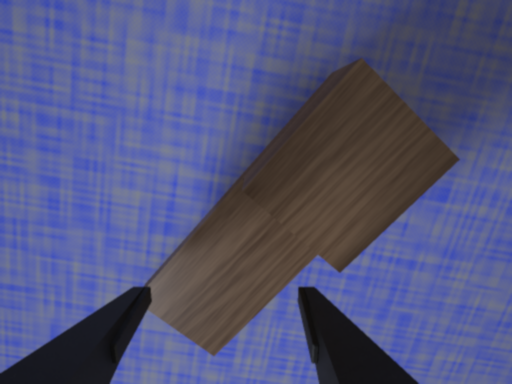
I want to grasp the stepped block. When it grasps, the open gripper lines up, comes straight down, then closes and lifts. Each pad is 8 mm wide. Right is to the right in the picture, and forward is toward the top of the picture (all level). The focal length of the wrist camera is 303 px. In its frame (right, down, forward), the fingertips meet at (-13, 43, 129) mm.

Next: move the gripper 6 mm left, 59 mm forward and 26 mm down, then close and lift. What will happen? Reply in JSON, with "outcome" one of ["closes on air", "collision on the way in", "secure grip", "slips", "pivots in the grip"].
{"outcome": "collision on the way in"}
